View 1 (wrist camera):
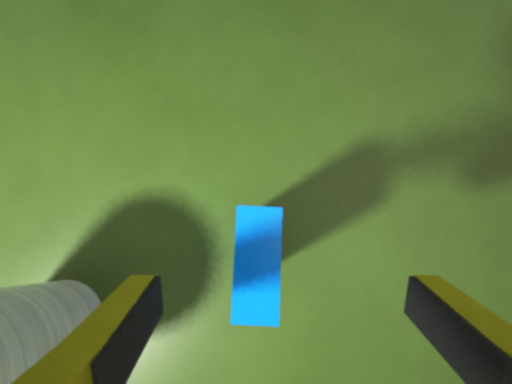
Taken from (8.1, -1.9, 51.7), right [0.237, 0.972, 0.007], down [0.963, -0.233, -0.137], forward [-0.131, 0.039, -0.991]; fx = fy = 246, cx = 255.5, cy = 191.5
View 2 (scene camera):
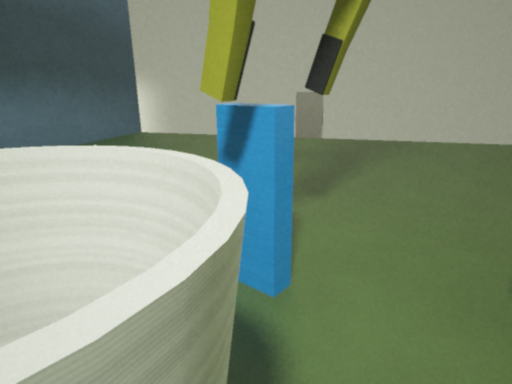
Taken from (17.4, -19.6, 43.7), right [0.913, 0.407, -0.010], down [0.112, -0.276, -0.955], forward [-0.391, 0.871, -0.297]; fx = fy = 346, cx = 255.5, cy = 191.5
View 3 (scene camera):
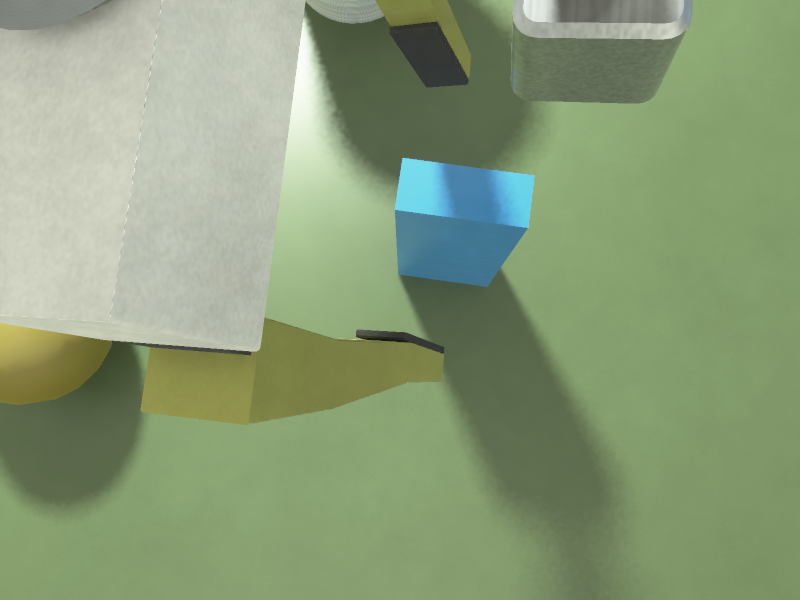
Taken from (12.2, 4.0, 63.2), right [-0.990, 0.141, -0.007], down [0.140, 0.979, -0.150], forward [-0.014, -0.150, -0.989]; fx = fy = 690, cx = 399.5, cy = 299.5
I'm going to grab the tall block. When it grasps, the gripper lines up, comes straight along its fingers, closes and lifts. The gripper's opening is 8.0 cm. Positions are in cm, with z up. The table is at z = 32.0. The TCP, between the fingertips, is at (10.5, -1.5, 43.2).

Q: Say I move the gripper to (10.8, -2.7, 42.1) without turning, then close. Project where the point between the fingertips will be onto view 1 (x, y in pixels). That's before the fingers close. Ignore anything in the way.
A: (251, 300)

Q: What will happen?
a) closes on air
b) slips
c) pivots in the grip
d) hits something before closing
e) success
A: e
